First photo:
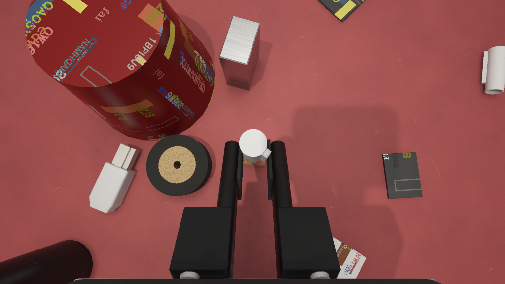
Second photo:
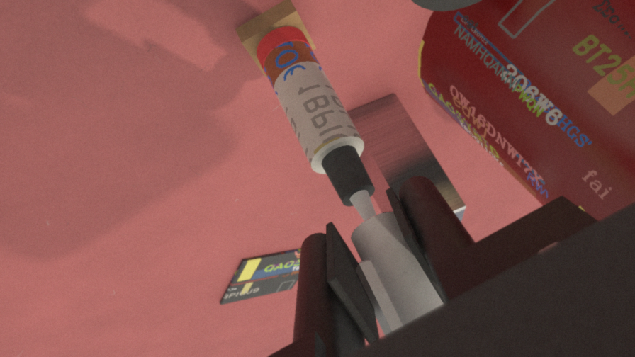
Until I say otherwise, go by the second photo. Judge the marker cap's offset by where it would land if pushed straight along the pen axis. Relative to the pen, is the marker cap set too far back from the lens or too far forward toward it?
Too far forward toward the lens, 5 mm.
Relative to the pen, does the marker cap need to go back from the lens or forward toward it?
Back from the lens, 5 mm.
